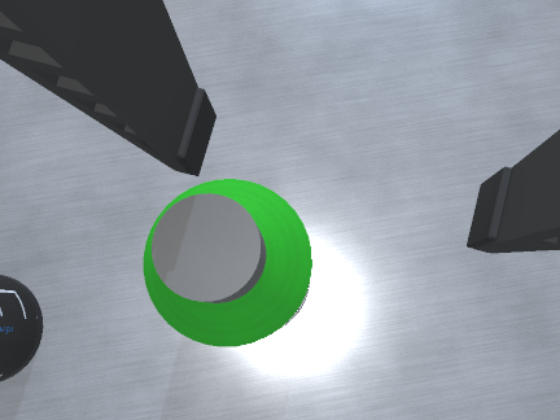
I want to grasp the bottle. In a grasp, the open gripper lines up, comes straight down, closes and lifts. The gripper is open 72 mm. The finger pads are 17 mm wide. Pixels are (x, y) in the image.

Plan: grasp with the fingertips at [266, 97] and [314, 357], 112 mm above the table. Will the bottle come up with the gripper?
No
